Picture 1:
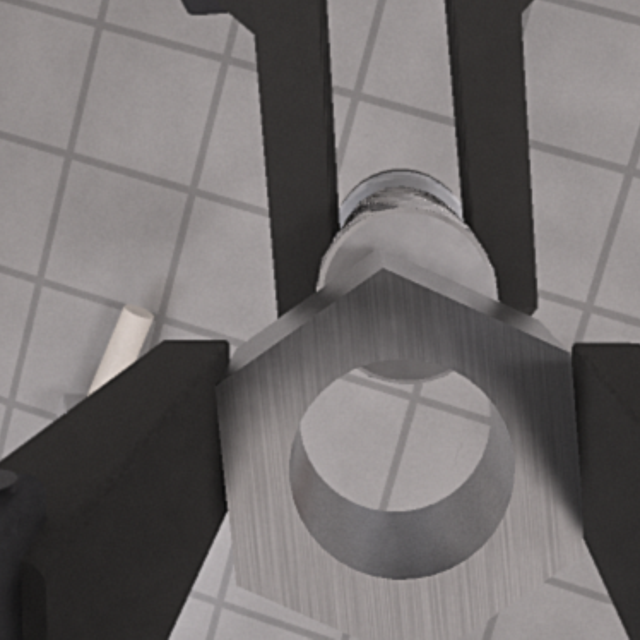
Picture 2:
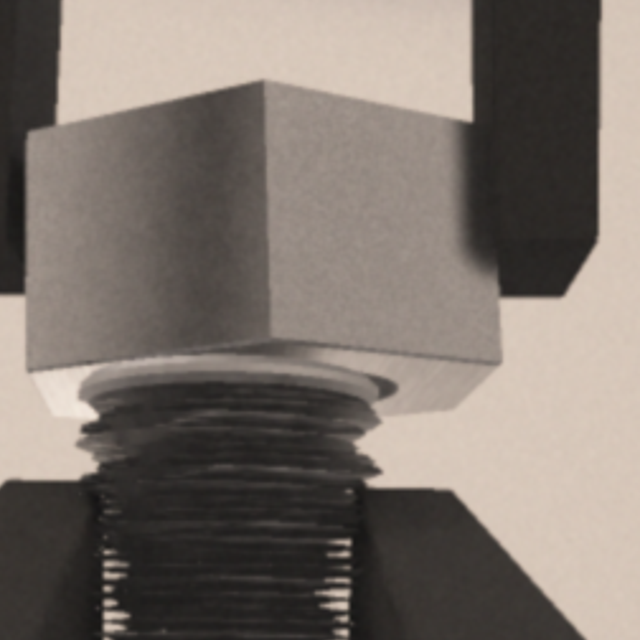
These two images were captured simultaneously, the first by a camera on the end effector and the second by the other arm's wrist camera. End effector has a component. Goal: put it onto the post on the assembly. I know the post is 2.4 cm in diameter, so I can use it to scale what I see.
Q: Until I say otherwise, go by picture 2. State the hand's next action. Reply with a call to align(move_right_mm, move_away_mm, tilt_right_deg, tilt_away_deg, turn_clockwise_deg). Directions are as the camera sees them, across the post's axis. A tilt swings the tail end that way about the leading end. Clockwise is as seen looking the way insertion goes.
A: align(-2.5, -15.3, 2, 0, 0)
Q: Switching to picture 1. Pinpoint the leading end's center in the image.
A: [395, 418]
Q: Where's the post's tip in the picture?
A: [407, 297]
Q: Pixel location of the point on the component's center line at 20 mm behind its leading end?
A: [401, 469]
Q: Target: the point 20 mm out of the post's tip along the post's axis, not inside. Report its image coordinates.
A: [410, 326]
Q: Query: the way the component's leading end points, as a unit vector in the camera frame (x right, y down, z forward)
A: [0.00, -0.09, 1.00]
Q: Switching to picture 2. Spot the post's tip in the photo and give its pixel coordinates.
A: [228, 382]
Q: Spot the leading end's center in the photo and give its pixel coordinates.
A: [258, 393]
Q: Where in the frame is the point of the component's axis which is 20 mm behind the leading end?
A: [253, 175]
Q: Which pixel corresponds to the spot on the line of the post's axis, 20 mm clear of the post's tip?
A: [231, 136]
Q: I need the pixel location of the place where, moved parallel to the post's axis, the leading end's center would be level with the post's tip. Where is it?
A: [258, 413]
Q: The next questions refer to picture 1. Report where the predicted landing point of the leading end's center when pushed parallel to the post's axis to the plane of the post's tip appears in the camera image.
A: [395, 414]
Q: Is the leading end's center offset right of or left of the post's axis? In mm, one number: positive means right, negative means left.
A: -1
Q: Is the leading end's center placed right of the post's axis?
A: No
